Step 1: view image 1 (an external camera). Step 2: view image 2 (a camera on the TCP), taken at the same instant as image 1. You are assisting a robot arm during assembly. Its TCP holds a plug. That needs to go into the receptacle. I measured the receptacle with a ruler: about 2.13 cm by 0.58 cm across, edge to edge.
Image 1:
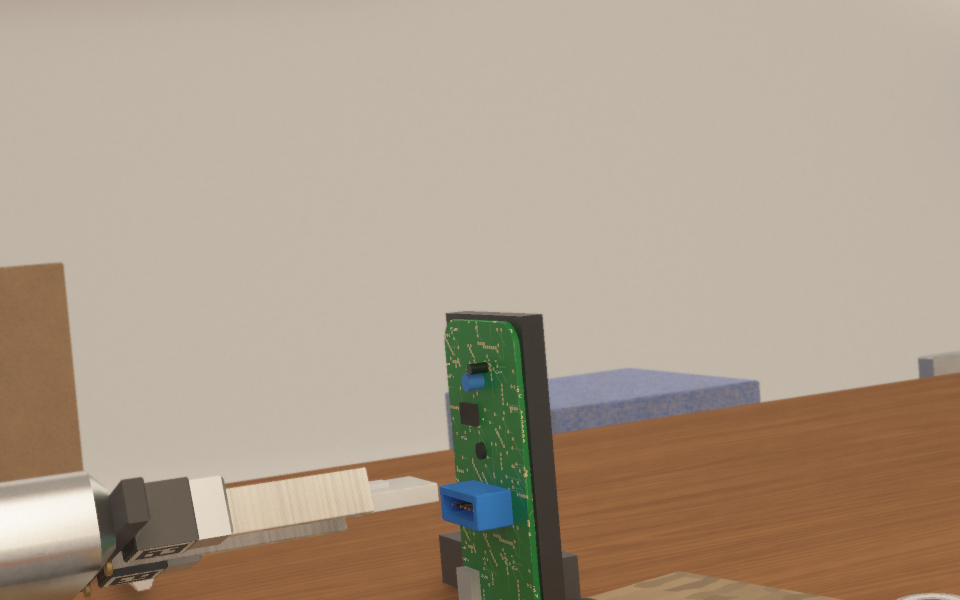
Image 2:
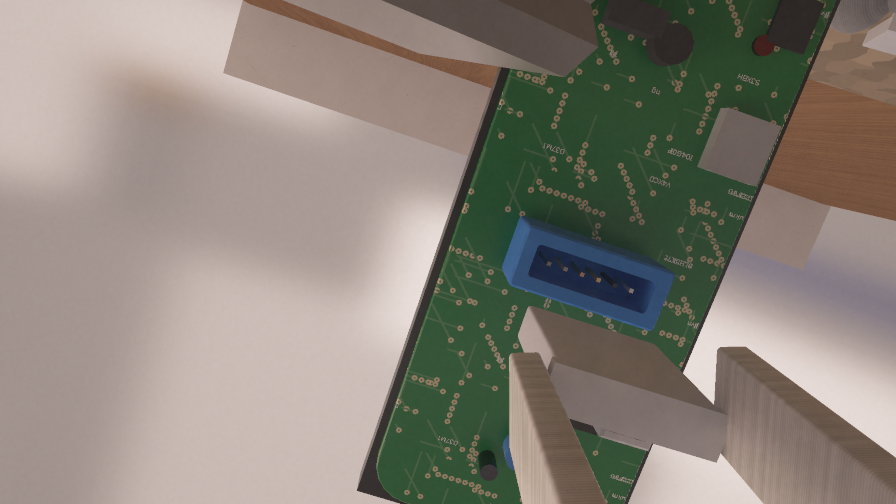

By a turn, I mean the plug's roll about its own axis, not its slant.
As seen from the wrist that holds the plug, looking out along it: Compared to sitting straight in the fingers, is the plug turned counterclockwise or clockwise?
Clockwise

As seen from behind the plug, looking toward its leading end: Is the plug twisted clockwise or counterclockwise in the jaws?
Clockwise

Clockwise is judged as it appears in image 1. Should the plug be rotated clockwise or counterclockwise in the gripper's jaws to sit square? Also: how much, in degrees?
19.4° counterclockwise

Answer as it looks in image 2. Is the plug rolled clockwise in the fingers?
Yes

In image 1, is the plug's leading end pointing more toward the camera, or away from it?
Away
